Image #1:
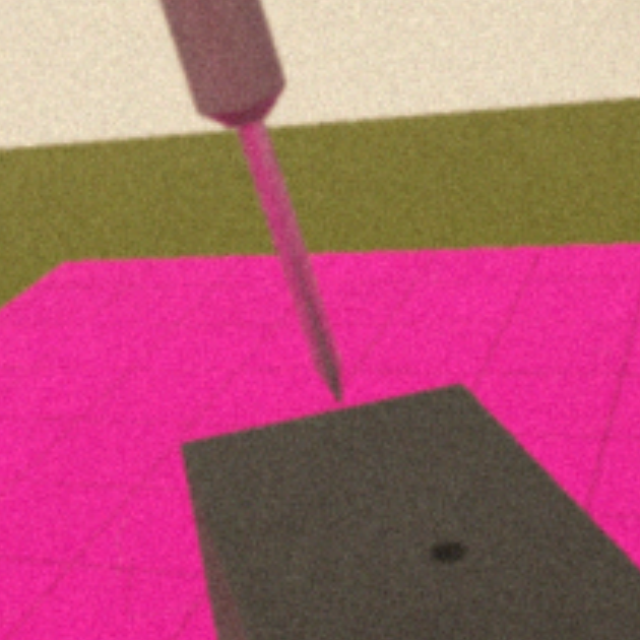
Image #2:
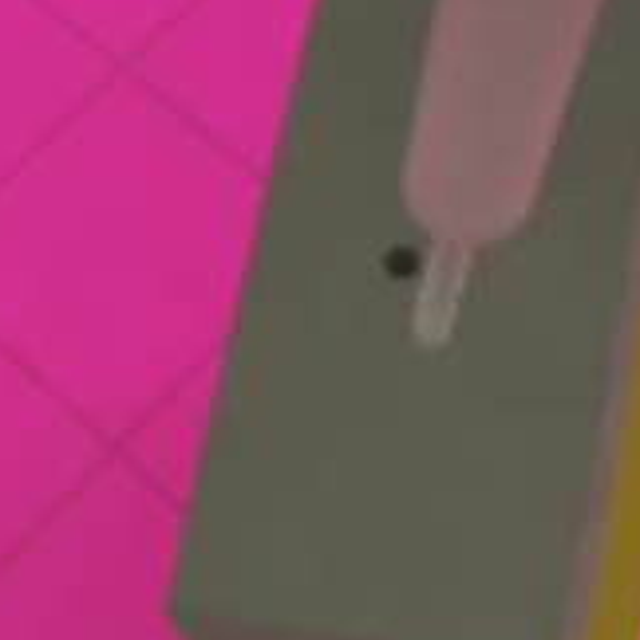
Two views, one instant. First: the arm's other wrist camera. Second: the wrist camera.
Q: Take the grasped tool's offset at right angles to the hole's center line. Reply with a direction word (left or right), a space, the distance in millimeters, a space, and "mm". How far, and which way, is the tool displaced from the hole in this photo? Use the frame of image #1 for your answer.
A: left 5.6 mm
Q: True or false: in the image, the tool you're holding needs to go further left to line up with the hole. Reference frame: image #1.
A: False
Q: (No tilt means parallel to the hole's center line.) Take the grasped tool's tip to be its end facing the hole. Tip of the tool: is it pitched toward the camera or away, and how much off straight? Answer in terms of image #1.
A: Away, 2°
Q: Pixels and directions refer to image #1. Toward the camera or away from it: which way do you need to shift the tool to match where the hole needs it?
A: Toward
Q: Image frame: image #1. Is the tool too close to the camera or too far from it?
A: Too far
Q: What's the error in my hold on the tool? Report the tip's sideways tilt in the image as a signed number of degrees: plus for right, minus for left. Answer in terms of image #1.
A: 8°
